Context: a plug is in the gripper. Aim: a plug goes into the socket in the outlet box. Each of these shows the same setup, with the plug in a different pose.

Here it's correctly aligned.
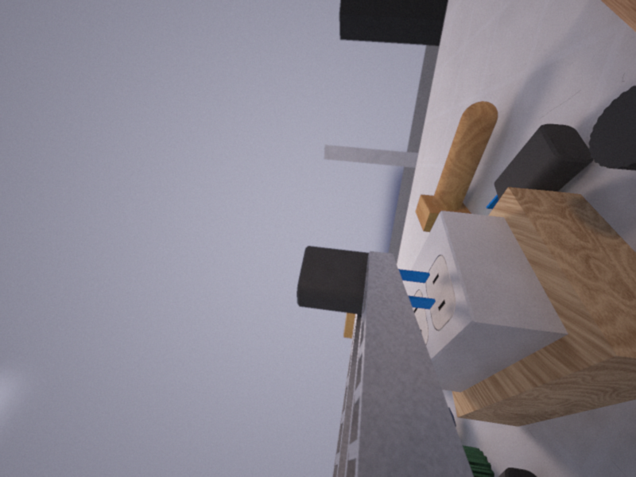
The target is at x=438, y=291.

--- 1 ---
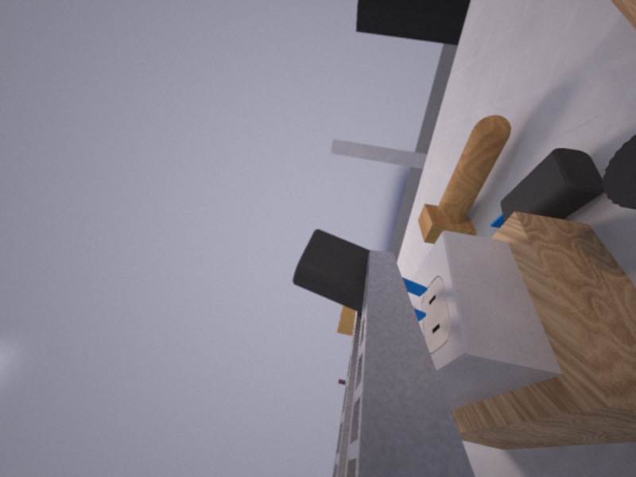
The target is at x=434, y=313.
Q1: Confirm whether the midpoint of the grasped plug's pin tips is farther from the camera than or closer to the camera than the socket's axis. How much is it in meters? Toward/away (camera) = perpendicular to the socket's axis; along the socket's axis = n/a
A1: farther, 0.0018 m
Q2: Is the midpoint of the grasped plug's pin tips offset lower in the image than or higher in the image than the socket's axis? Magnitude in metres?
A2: higher, 0.0027 m
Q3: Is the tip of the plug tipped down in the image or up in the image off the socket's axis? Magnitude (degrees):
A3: down, 12 deg
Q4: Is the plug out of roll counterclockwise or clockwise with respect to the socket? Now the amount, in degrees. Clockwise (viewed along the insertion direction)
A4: counterclockwise, 1 deg
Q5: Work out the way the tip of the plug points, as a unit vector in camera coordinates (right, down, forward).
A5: [0.92, 0.38, -0.06]
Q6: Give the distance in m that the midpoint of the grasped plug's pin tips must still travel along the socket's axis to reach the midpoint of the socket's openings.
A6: 0.0039 m

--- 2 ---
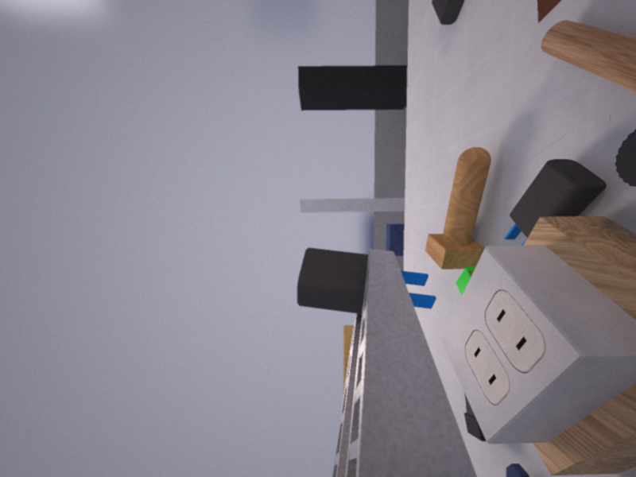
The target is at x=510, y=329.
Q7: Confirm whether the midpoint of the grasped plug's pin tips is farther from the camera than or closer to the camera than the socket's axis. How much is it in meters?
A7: farther, 0.0010 m
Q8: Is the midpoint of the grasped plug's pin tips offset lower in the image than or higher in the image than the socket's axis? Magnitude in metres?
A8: higher, 0.0155 m
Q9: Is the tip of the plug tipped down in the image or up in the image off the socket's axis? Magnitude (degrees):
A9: down, 8 deg
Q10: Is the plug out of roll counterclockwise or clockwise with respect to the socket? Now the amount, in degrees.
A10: 0 deg
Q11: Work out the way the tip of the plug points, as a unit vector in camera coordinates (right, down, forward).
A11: [0.99, 0.11, -0.06]
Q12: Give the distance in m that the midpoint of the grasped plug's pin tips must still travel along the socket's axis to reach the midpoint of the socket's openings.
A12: 0.0296 m

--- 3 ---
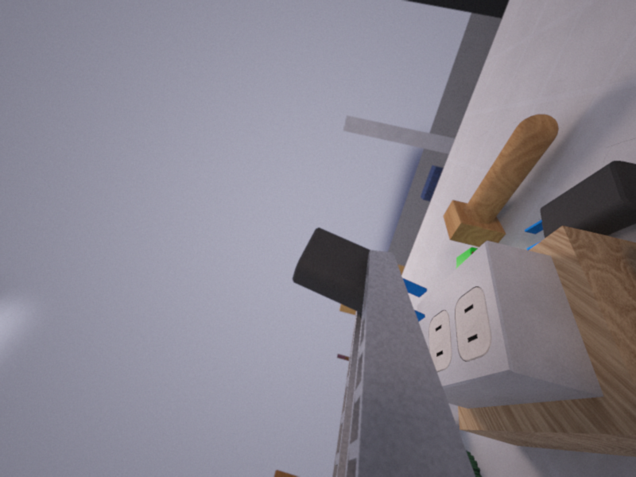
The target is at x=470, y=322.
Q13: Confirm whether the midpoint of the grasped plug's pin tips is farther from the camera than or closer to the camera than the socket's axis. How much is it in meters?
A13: closer, 0.0015 m
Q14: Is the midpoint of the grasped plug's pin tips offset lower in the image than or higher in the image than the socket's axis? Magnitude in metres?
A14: higher, 0.0019 m
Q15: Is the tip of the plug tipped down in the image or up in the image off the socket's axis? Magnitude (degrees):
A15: down, 10 deg
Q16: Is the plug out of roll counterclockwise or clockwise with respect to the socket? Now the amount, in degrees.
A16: counterclockwise, 5 deg
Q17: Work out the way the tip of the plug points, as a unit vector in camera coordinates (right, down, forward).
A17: [0.91, 0.40, -0.06]
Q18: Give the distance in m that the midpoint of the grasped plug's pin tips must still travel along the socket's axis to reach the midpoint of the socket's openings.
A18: 0.0210 m
